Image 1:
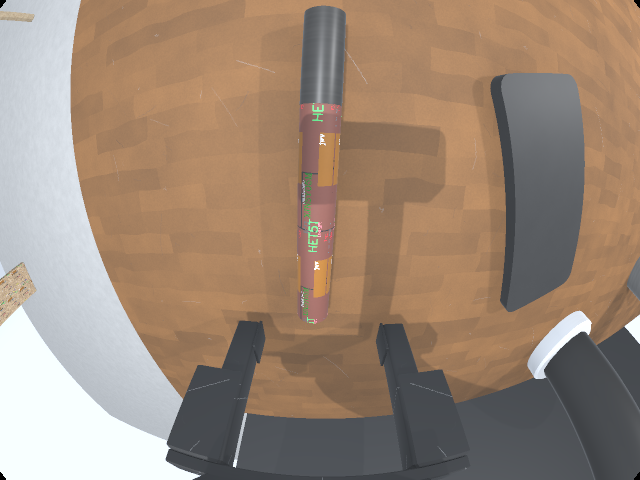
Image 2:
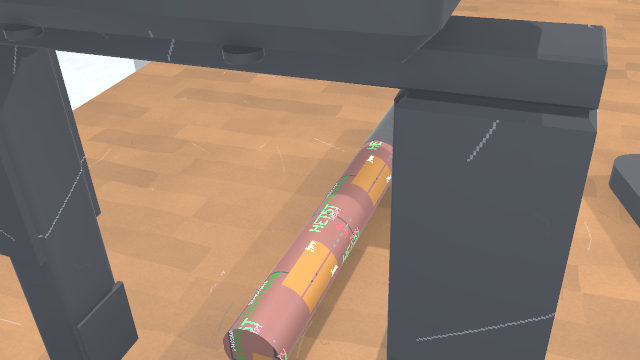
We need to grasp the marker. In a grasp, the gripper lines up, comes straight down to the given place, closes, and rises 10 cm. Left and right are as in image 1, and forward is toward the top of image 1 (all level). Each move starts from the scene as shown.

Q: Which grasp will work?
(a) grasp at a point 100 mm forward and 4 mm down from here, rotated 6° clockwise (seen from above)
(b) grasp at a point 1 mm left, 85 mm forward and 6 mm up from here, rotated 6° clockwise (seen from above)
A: (a)

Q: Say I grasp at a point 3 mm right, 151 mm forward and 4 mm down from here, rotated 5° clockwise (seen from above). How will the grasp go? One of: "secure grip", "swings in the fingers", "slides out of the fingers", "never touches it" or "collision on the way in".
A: secure grip

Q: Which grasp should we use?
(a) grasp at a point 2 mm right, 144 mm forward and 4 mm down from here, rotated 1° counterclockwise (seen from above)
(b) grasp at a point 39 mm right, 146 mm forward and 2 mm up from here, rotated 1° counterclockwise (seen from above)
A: (a)

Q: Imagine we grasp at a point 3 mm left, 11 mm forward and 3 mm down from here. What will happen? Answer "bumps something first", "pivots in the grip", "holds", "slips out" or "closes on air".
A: holds

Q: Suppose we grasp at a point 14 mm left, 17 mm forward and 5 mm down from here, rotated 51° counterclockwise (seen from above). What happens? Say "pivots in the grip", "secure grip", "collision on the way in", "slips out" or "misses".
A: collision on the way in

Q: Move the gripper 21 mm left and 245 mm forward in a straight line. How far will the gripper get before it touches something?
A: All the way

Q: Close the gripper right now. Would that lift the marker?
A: No

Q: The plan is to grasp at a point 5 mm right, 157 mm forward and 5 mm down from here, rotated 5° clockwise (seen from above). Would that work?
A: Yes

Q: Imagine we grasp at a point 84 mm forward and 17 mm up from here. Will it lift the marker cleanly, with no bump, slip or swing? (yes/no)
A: no

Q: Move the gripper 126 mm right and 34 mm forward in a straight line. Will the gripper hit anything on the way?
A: Yes
